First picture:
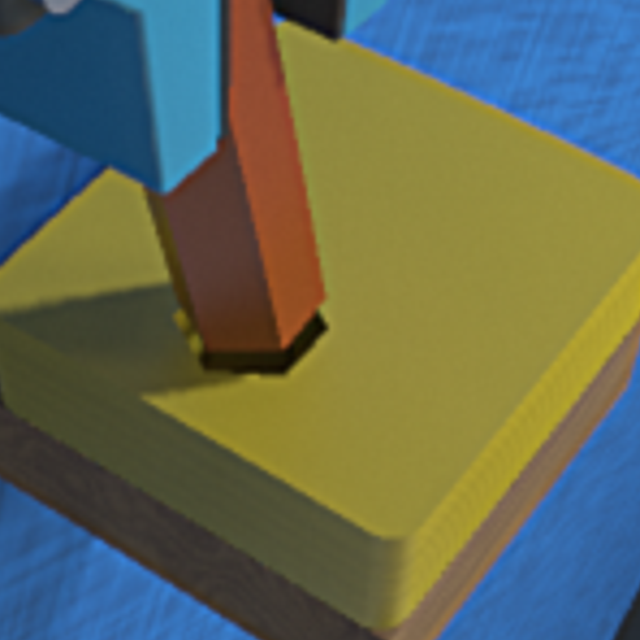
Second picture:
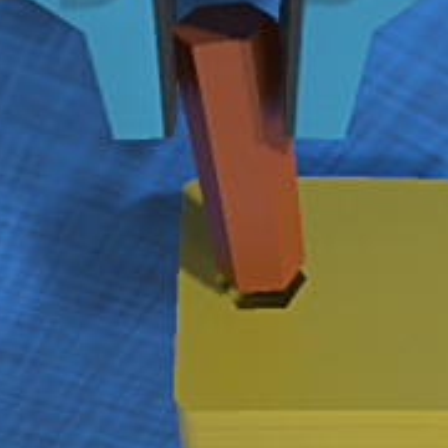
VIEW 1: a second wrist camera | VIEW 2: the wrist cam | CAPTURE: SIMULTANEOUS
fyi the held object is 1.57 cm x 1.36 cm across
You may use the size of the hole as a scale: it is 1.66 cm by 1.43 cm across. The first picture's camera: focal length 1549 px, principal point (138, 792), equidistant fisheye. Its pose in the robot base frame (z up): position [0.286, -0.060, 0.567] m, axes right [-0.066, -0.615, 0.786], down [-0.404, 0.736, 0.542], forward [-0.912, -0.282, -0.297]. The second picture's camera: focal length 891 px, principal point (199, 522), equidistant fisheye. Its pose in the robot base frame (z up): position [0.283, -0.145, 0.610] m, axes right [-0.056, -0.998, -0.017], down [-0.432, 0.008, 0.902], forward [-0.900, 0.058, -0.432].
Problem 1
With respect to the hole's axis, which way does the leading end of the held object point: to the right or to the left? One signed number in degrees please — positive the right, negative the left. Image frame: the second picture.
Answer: 6

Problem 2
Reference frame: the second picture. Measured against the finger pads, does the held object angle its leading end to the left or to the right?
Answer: right

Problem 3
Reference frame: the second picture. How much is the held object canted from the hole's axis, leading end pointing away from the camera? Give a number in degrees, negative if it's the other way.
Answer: -6

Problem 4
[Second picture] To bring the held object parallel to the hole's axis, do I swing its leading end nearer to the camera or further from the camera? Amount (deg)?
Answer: further, 6°

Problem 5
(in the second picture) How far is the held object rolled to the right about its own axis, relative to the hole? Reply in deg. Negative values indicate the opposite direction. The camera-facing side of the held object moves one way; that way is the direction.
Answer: 0

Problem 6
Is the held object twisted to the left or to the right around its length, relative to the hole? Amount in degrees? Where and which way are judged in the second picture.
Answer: 0°
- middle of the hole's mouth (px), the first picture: (251, 322)
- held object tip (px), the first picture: (251, 301)
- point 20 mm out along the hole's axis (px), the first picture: (249, 185)
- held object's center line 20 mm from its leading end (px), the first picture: (218, 166)
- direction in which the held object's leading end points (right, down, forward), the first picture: [0.21, 0.38, 0.90]
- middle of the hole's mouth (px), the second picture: (261, 278)
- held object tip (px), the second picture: (261, 266)
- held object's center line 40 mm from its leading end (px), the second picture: (229, 70)
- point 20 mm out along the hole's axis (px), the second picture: (260, 197)
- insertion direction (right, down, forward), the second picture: [0.06, 0.43, 0.90]
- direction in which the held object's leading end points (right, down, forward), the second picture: [0.16, 0.52, 0.84]
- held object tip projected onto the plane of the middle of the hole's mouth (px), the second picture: (261, 278)
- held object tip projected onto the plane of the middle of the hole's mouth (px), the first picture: (251, 322)

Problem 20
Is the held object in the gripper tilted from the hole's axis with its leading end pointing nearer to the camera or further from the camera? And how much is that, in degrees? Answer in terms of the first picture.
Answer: further, 1°
